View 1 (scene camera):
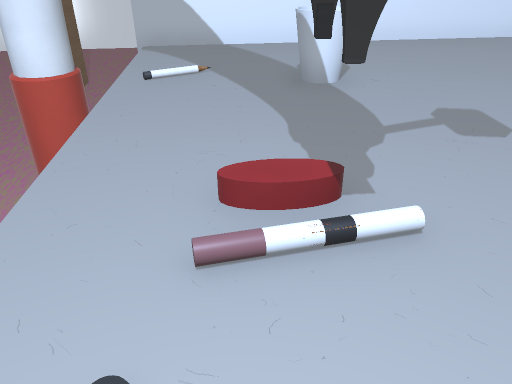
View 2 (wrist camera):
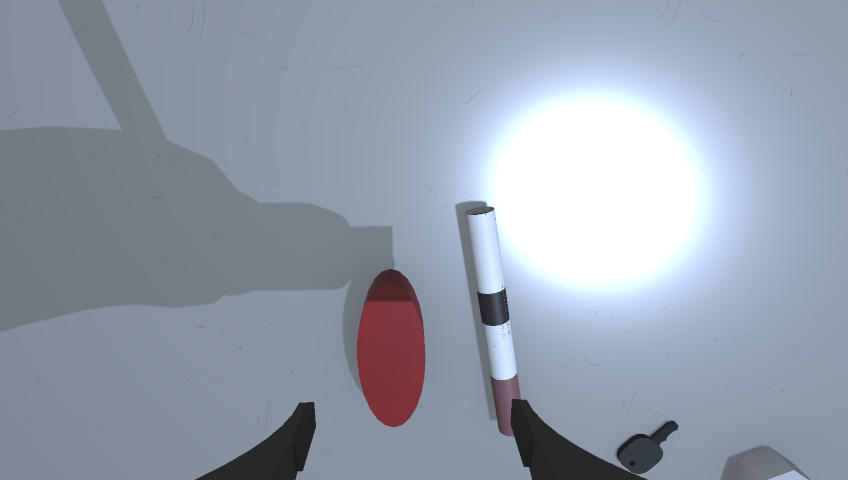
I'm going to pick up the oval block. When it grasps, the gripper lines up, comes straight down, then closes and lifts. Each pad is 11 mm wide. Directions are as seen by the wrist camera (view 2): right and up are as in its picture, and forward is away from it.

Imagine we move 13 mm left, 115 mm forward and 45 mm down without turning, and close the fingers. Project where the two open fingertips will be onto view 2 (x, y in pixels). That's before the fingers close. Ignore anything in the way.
[338, 414] and [453, 413]

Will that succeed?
No.

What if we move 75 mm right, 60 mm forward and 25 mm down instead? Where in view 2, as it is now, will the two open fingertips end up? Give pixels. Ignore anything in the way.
[497, 417] and [639, 414]

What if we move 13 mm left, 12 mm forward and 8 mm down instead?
[289, 422] and [472, 419]
